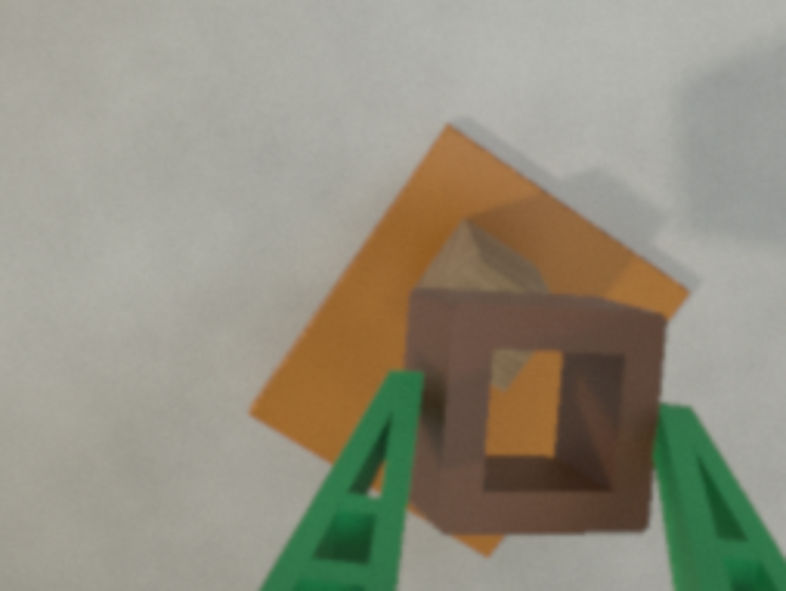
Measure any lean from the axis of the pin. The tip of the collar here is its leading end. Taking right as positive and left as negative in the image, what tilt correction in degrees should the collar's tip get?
15°
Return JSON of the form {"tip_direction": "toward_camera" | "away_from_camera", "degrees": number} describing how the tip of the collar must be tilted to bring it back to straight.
{"tip_direction": "toward_camera", "degrees": 6}
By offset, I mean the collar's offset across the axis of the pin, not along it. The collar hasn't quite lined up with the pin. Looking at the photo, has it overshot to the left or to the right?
It has overshot to the left.
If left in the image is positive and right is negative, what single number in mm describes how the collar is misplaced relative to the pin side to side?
+2 mm
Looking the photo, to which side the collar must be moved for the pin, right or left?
Right
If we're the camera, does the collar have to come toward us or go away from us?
away from us
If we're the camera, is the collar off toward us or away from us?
toward us
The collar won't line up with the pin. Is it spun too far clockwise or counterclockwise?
It's spun 29° too far counterclockwise.
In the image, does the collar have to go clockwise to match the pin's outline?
Yes.
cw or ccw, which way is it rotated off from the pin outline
ccw
